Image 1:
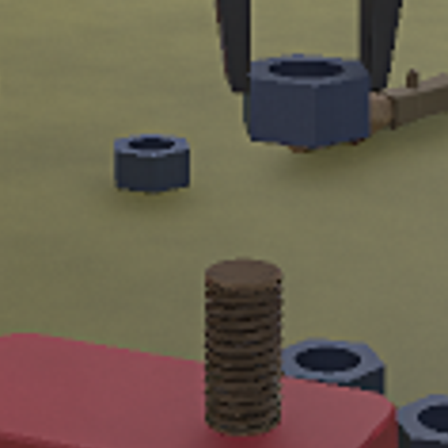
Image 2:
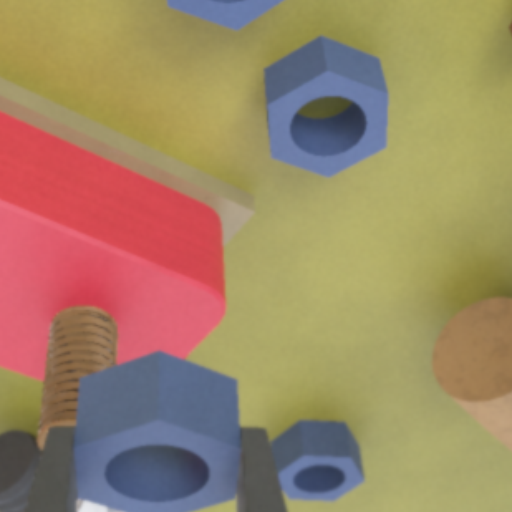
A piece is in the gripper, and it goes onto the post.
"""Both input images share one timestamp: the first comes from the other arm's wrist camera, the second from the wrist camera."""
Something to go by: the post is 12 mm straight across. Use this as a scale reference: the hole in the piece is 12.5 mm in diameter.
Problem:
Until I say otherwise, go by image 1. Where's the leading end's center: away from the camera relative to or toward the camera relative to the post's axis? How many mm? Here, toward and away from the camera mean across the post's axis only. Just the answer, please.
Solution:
Away, 30.4 mm
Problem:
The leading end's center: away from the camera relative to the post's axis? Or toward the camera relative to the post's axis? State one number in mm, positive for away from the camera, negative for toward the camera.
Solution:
+30.4
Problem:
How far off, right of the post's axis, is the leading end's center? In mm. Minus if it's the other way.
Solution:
+9.4
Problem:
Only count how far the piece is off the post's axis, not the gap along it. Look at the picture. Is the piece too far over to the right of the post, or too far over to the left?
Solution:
right
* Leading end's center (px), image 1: (305, 130)
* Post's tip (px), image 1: (243, 271)
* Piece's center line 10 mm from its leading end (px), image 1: (306, 70)
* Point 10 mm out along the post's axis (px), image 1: (244, 206)
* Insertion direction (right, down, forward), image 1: [-0.02, 0.96, 0.26]
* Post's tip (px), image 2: (74, 444)
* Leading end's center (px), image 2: (158, 403)
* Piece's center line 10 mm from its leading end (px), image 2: (157, 472)
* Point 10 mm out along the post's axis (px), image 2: (69, 501)
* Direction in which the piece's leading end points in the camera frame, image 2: [-0.02, -0.70, 0.71]
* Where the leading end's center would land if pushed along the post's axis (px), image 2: (159, 323)
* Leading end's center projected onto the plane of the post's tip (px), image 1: (304, 209)
